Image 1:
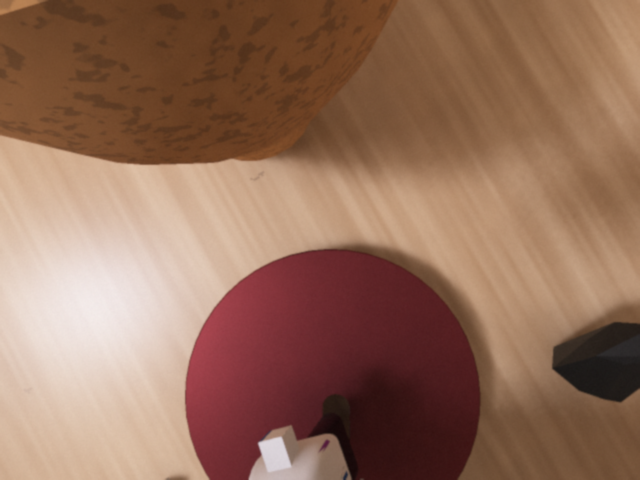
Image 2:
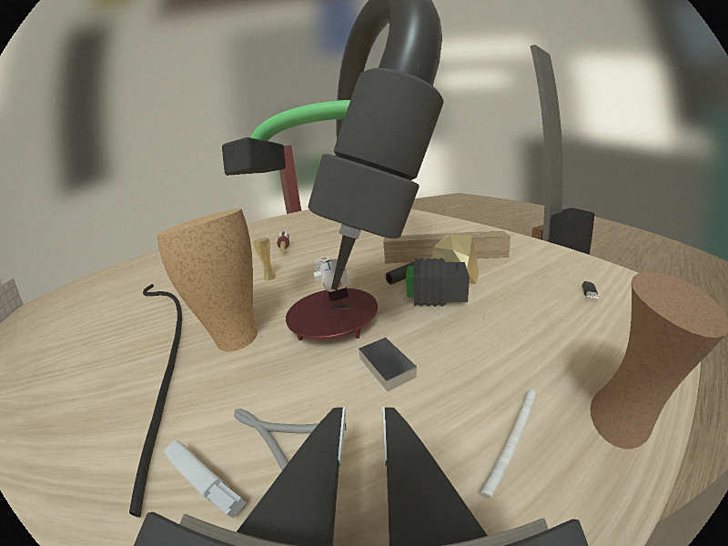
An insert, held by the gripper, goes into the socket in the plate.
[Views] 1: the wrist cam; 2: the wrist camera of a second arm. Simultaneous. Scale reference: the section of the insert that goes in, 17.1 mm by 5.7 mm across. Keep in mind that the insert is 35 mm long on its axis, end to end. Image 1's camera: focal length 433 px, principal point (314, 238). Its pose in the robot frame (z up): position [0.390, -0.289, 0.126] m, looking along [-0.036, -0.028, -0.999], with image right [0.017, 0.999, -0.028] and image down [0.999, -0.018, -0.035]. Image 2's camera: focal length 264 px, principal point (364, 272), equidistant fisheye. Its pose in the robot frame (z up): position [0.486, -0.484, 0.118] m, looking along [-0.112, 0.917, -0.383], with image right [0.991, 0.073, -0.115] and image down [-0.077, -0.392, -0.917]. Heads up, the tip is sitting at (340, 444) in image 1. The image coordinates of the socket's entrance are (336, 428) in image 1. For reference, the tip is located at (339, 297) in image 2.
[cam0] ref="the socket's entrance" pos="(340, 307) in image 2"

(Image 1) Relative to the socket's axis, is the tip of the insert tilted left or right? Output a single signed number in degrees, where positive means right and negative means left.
17

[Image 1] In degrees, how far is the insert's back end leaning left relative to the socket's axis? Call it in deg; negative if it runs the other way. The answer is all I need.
17
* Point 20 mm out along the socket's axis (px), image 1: (338, 464)
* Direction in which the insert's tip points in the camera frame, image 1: [0.32, -0.01, 0.95]
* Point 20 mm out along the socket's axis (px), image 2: (336, 287)
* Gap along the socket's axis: 9.7 mm
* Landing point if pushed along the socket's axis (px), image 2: (340, 307)
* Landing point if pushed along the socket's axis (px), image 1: (339, 429)

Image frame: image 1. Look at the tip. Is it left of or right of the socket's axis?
Right

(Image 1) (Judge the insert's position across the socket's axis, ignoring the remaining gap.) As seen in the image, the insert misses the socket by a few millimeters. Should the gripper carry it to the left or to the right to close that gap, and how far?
To the left, 0.8 mm

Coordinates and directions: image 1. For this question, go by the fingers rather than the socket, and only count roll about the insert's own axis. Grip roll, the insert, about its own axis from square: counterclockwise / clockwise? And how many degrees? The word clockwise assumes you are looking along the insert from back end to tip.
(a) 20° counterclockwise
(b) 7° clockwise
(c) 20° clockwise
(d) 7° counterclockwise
a
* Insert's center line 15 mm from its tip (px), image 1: (322, 476)

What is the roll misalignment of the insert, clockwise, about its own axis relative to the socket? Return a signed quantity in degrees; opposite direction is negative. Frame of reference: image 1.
-19

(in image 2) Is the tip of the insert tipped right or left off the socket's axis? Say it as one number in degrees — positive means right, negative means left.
2

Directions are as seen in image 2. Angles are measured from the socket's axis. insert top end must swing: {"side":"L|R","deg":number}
{"side":"R","deg":2}
